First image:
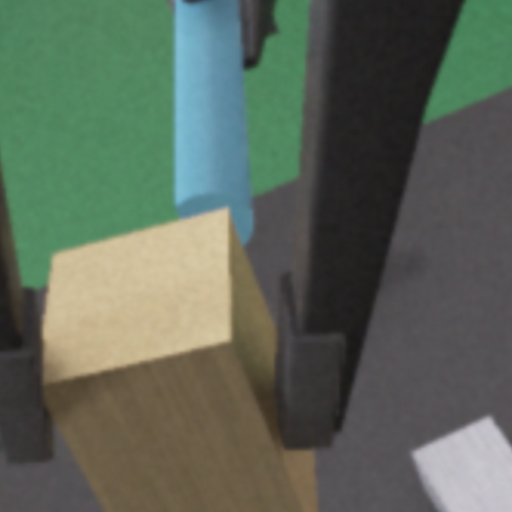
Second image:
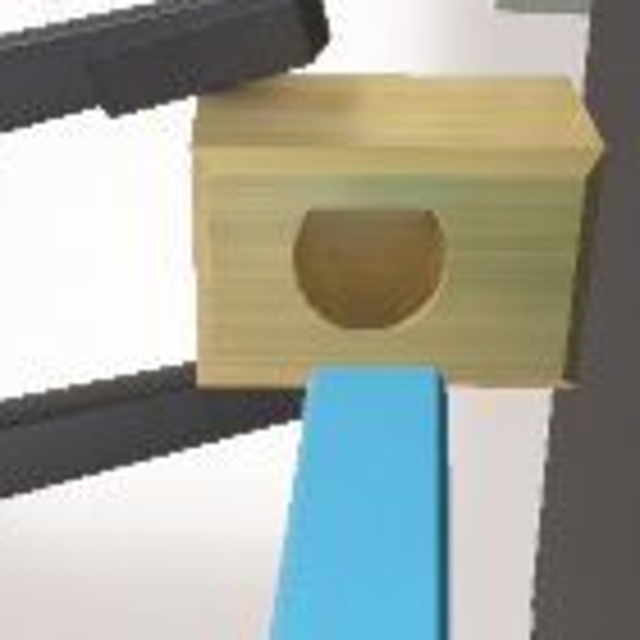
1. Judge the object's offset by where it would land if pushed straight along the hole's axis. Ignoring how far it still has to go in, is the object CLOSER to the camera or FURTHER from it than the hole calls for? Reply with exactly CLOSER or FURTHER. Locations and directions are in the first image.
CLOSER

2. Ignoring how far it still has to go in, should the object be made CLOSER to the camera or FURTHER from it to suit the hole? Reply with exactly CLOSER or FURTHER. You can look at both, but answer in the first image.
FURTHER

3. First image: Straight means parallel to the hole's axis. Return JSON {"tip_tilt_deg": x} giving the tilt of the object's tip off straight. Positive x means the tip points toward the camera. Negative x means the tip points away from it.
{"tip_tilt_deg": -4}

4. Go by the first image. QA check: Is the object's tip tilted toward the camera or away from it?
The tip is tilted 4° away from the camera.

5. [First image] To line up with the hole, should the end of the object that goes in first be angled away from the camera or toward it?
toward

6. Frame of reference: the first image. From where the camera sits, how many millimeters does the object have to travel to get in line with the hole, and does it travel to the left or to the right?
6.1 mm, to the left

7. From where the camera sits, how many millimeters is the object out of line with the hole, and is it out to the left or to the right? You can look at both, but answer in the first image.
6.1 mm, to the right
